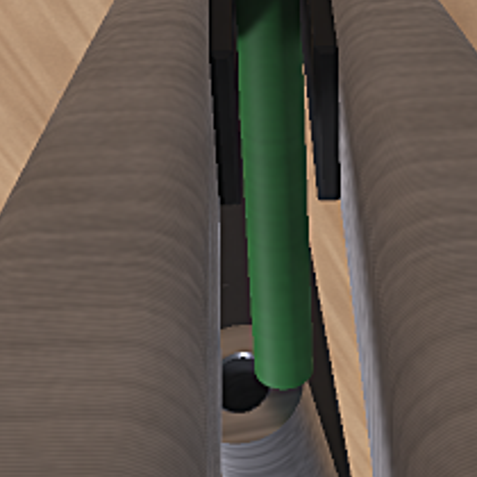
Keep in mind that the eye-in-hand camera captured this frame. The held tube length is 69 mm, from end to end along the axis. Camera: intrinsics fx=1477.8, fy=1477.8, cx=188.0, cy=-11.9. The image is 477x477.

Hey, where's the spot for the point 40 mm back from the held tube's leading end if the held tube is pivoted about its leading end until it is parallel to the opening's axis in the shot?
(214, 163)

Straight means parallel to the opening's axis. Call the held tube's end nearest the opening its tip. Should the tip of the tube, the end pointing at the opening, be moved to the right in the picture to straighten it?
Yes

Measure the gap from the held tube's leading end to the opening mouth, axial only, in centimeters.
0.4 cm

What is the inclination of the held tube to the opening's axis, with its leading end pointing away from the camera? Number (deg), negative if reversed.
-16

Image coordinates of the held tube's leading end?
(283, 368)

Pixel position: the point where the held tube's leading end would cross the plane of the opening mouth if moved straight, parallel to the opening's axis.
(289, 383)

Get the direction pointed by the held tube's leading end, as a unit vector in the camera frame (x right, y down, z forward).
[0.06, 0.87, 0.48]

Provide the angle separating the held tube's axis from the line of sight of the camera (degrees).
47°

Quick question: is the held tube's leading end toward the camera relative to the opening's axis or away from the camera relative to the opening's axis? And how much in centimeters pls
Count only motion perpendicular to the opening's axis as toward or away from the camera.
Toward, 0.2 cm

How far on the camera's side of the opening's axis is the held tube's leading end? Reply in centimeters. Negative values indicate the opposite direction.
0.2

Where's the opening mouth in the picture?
(240, 382)
